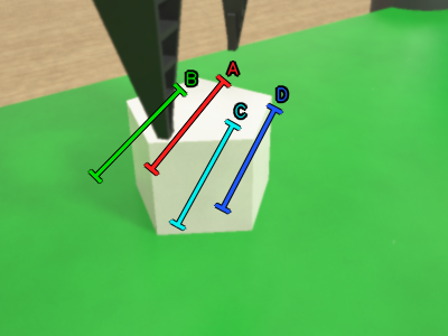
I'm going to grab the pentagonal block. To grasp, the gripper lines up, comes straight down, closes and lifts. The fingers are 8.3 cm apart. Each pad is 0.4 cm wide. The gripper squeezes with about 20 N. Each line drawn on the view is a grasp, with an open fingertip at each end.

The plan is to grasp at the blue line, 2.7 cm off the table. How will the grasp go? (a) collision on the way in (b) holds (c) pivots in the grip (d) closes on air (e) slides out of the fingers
b
